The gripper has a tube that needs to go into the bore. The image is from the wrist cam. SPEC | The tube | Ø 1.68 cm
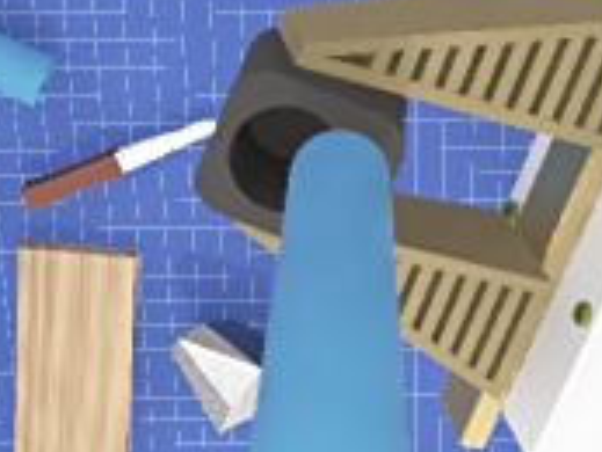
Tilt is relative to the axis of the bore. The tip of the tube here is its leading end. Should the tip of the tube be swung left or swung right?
It should be swung right.
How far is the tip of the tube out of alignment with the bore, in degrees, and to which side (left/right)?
1.7 degrees, left
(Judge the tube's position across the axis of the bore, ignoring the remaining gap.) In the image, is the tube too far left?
No
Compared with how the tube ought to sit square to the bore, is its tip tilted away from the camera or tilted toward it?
Away from the camera
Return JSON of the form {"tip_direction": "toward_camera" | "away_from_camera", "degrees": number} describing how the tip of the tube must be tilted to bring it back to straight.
{"tip_direction": "toward_camera", "degrees": 2.7}
